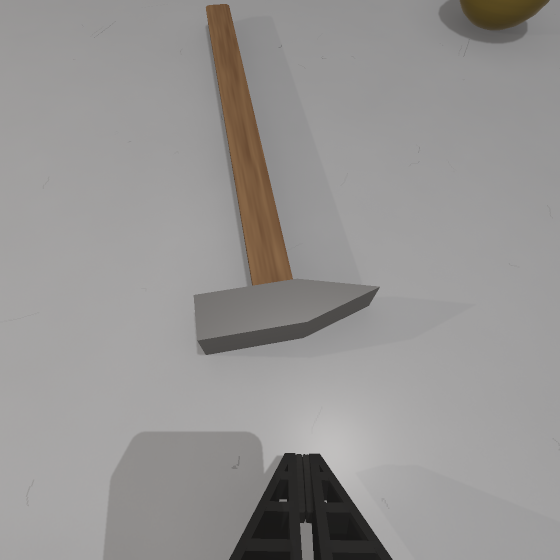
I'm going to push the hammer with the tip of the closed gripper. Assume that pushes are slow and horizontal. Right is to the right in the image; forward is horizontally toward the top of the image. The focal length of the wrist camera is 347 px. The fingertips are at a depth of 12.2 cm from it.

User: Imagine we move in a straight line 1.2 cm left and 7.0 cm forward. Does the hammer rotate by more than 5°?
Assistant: No.
